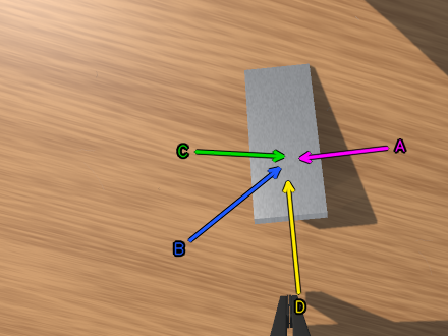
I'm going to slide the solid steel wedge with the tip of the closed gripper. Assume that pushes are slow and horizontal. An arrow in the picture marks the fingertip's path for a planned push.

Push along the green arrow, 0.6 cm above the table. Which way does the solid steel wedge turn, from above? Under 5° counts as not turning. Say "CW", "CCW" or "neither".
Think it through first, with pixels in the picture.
The push goes from [196, 151] to [282, 156].
In the picture, it goes mostly right.
The center of mass is at [285, 156].
The push's line passes through the center of mass.
Pushing right, through the center of mass, slides it with almost no turn.
Answer: neither
